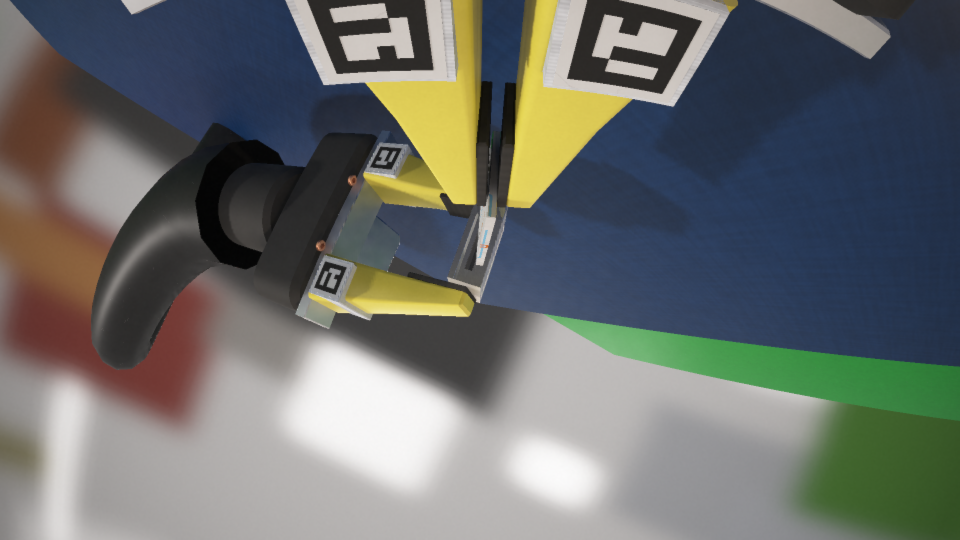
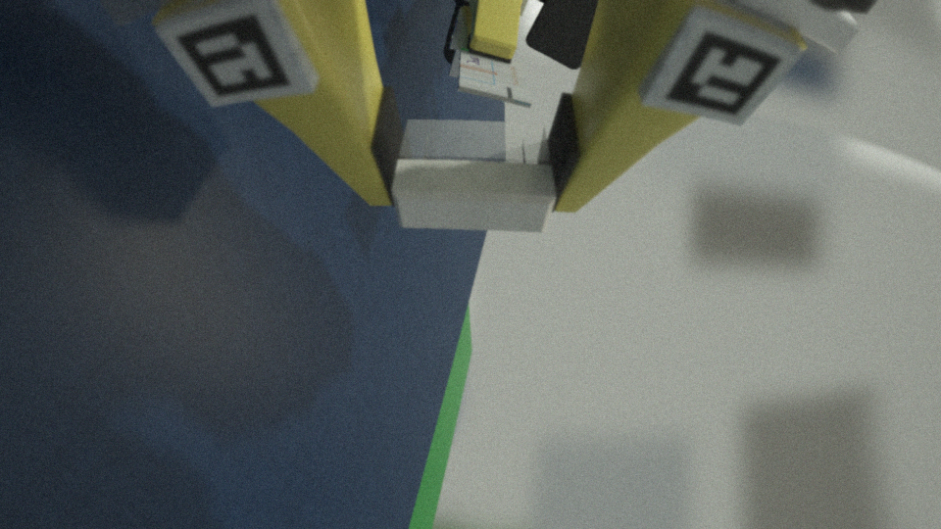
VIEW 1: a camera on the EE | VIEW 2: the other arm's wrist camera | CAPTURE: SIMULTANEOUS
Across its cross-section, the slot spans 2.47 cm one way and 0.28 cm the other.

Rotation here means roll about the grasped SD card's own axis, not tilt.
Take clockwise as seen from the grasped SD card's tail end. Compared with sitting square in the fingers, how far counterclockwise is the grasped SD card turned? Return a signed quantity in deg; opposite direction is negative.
-1
